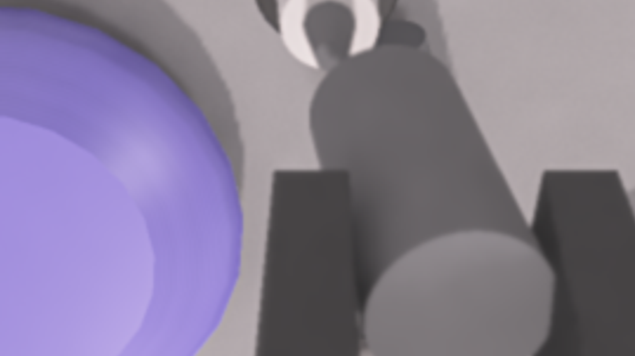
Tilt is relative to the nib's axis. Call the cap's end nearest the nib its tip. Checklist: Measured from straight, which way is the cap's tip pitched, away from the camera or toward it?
The tip is pitched 4° toward the camera.
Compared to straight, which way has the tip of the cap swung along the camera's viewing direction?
Toward the camera
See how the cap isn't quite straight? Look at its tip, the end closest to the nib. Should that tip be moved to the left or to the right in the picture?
Right
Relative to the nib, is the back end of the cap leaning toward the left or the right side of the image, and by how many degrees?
Toward the right side, 7 degrees
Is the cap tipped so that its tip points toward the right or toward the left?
Its tip points toward the left.
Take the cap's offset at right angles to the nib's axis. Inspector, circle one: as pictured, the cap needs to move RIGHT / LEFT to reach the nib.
Left
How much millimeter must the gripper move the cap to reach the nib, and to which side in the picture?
6.2 mm to the left
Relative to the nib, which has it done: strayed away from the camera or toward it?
away
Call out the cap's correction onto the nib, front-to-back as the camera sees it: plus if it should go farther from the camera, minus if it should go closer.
-4.8 mm
